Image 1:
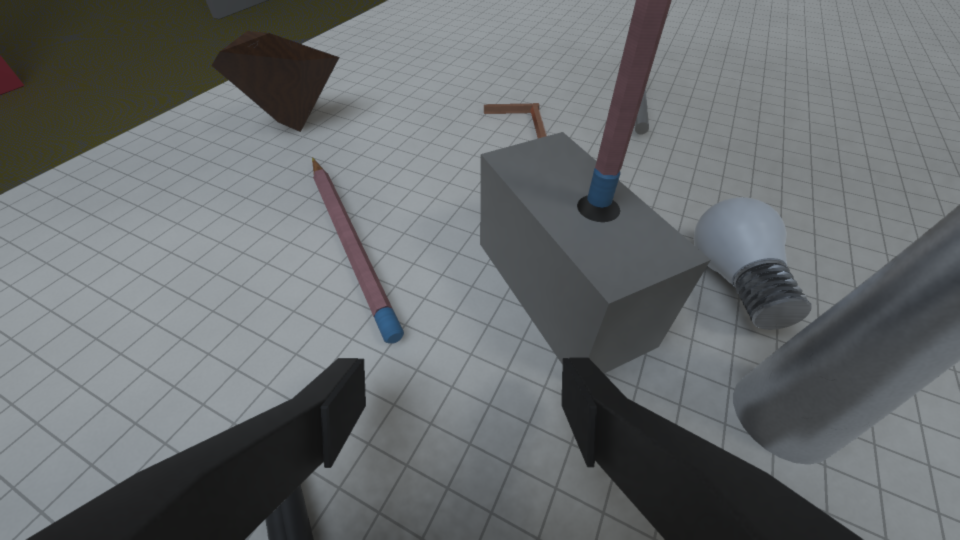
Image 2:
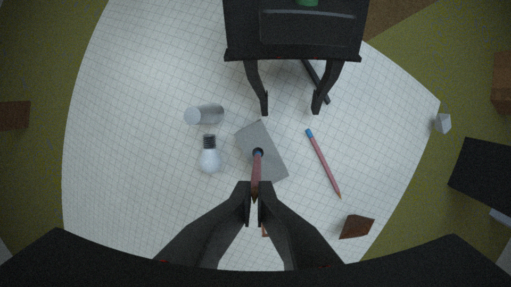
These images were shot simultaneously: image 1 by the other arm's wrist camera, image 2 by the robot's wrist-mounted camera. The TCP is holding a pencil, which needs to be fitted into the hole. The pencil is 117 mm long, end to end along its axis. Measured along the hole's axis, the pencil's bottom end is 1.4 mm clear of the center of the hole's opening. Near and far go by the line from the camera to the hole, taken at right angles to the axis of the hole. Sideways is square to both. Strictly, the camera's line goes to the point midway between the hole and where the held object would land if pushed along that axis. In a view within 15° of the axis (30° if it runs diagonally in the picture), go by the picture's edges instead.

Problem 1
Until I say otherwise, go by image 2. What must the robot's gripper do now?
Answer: It's lined up and straight, so push it straight in.
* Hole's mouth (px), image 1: [598, 207]
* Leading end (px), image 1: [598, 202]
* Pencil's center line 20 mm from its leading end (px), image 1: [615, 141]
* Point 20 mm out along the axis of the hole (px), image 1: [614, 148]
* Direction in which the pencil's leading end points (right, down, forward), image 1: [0.00, 0.67, 0.74]
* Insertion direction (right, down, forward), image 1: [0.00, 0.67, 0.74]
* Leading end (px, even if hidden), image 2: [257, 154]
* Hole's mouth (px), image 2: [257, 152]
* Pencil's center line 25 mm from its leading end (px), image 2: [257, 159]
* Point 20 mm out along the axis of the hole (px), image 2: [257, 157]
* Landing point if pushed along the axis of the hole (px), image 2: [257, 153]
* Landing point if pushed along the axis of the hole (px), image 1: [597, 205]
